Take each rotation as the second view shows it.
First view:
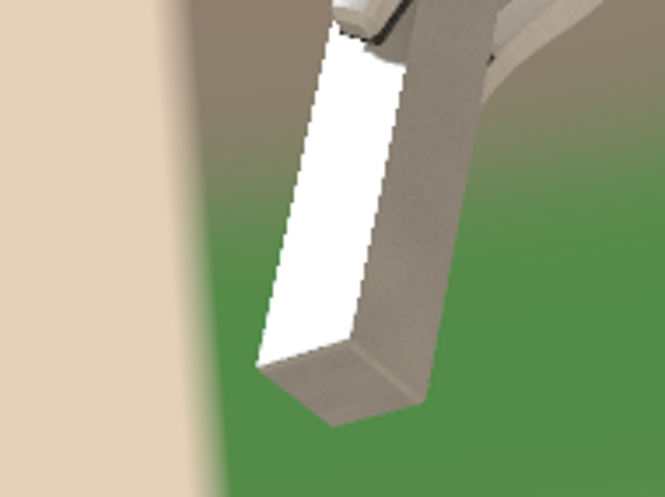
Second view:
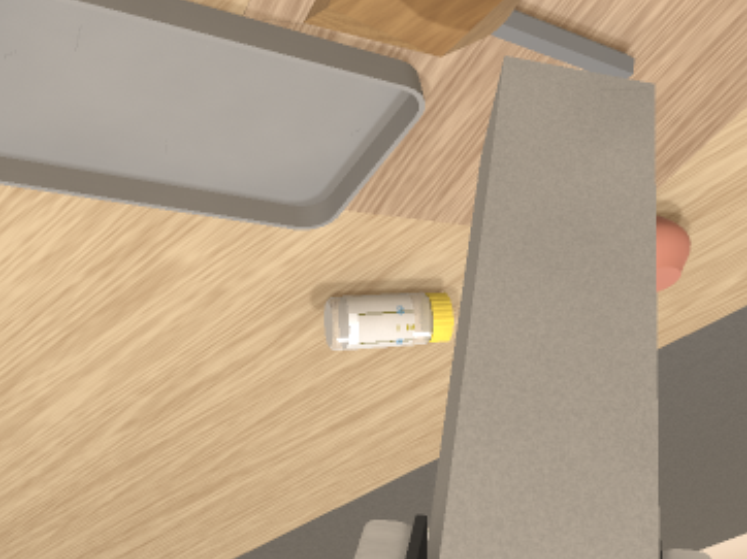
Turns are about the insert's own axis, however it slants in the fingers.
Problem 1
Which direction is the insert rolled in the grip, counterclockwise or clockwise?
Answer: Clockwise

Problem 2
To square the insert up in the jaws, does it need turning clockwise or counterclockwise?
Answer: Counterclockwise

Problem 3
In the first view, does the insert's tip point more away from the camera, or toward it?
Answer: Toward
